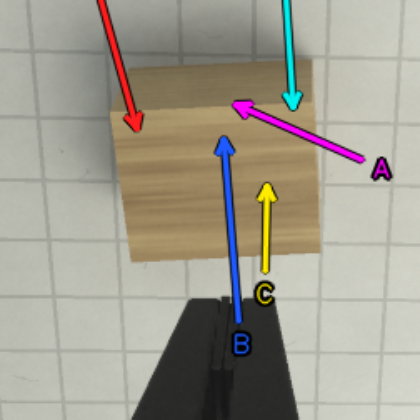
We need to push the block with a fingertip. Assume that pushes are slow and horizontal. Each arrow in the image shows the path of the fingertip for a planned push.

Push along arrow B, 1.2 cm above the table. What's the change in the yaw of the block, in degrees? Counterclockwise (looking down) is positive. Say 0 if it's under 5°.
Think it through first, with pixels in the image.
The push goes from (238, 321) to (223, 139).
In the image, it goes mostly up.
The center of mass is at (223, 158). Projected to the push's height, it's at (225, 150).
The push's line passes through the center of mass.
Pushing up, through the center of mass, slides it with almost no turn.
Answer: 0
